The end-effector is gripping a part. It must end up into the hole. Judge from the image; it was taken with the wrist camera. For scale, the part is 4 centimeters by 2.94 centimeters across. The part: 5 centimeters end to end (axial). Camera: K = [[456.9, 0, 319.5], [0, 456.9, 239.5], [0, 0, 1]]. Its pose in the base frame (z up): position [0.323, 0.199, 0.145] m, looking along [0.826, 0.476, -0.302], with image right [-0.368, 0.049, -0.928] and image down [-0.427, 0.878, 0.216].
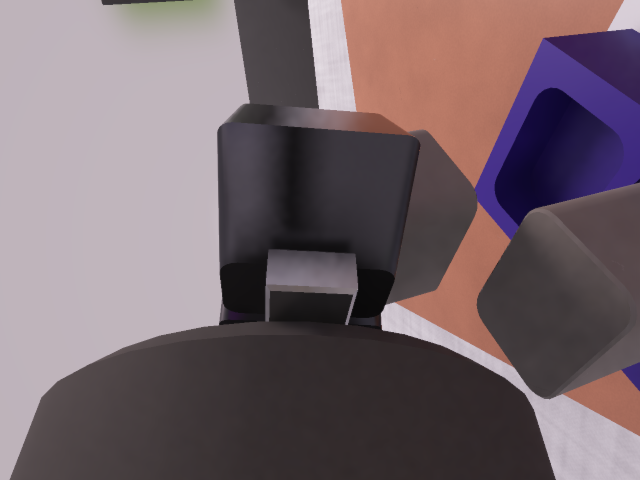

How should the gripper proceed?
Shift the part 3.3 mm toward the top of the picture and 3.4 mm to the near side. Then push it straight in.
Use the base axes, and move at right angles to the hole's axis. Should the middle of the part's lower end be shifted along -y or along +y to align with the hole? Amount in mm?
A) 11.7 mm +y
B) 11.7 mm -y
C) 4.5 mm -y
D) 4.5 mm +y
C
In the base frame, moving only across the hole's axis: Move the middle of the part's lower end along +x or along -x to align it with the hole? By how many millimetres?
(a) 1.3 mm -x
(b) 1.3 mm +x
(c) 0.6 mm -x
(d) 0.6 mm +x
a
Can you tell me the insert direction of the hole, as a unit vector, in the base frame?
[0.00, 0.00, -1.00]
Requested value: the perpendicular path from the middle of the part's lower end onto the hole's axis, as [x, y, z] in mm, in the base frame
[-1.3, -4.5, 0.0]
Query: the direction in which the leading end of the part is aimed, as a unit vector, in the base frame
[0.00, 0.00, -1.00]
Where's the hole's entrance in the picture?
(548,174)
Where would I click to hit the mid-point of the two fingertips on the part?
(297,221)
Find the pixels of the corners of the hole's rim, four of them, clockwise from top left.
(545,77), (635,147), (550,262), (488,192)
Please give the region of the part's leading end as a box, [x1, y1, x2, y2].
[389, 123, 483, 295]
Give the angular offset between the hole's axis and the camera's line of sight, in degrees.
45.0°
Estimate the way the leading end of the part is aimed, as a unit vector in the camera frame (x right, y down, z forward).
[0.93, -0.22, 0.30]
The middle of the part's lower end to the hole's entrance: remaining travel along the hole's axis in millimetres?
39.3 mm
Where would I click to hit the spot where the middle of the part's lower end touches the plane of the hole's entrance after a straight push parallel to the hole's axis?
(541,187)
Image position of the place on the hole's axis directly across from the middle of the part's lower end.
(431,200)
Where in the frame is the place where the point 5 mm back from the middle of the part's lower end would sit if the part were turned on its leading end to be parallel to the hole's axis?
(411,217)
